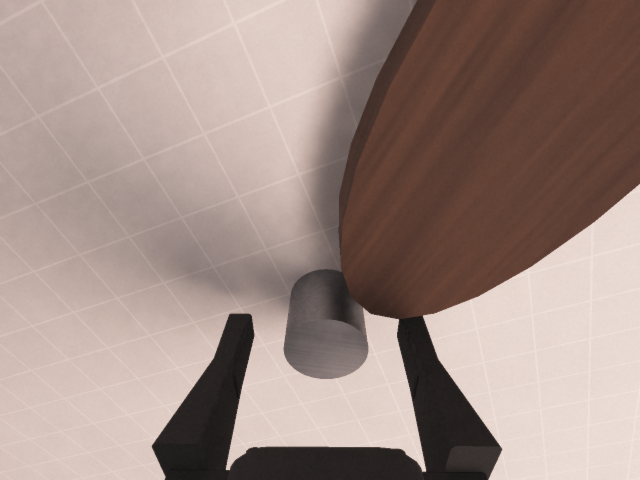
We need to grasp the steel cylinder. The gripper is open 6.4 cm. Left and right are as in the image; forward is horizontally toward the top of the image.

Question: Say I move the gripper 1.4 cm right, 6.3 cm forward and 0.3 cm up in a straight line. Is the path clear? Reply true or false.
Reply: false
